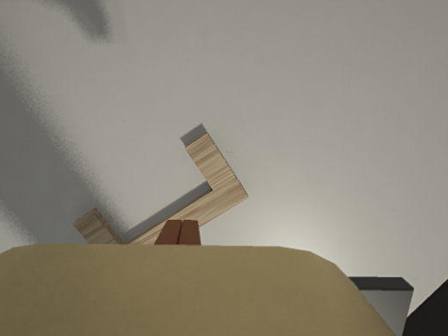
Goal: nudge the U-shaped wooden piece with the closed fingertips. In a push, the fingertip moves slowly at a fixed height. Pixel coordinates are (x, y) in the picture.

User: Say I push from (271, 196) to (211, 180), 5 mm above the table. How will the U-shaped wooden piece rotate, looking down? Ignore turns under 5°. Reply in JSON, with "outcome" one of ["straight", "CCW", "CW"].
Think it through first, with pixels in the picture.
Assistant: In the picture, it goes mostly left.
The center of mass is at (166, 217).
The push's line passes above the center of mass.
Pushing left, above the center of mass, turns it counterclockwise.
Answer: {"outcome": "CCW"}
